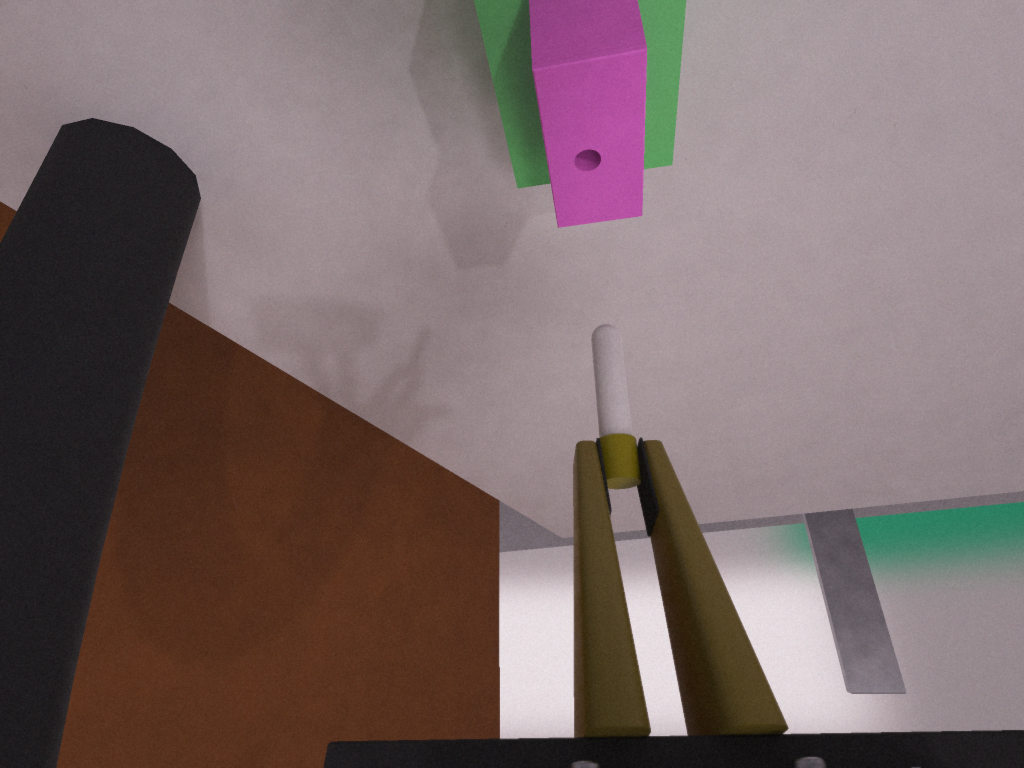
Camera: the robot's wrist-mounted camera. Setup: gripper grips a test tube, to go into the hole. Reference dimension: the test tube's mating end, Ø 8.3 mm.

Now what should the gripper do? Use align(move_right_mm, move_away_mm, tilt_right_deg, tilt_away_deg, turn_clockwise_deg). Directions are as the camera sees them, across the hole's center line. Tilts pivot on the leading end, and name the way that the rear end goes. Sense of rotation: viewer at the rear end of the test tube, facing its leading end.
align(0.1, 0.0, 0, 0, 0)
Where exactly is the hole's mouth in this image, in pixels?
(587, 160)
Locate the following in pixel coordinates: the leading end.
(604, 326)
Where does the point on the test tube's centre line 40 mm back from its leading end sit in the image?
(618, 460)
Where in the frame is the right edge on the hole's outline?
(601, 158)
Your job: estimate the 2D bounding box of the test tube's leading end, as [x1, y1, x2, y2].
[598, 322, 611, 330]
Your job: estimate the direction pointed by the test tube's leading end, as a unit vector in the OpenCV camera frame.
[-0.01, -0.89, 0.46]
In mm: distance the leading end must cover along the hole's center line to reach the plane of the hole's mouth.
67 mm
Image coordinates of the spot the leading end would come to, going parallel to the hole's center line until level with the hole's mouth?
(587, 160)
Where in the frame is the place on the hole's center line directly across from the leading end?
(605, 326)
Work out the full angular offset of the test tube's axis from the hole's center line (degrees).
0°
